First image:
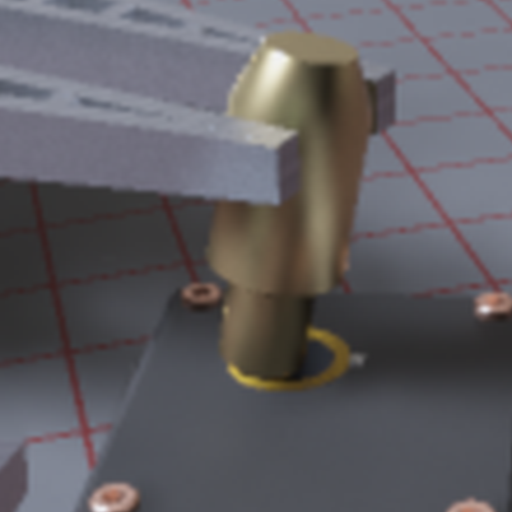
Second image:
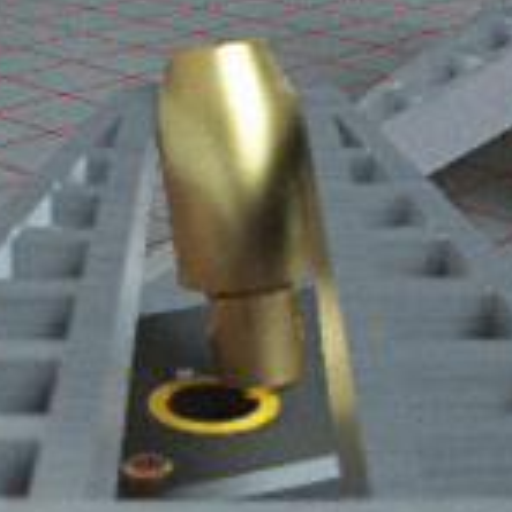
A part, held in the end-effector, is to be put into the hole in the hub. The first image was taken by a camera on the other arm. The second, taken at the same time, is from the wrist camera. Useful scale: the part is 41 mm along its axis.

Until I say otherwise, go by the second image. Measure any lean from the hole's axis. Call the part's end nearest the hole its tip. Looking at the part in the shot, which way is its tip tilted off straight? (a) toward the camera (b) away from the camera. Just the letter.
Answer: a
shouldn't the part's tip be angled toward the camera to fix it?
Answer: no
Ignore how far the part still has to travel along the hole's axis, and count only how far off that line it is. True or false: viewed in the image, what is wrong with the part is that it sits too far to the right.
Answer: True
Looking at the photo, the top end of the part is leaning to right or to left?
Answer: left
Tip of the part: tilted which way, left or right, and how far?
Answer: 7.8° to the right
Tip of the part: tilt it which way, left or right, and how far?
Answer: 7.8° to the left
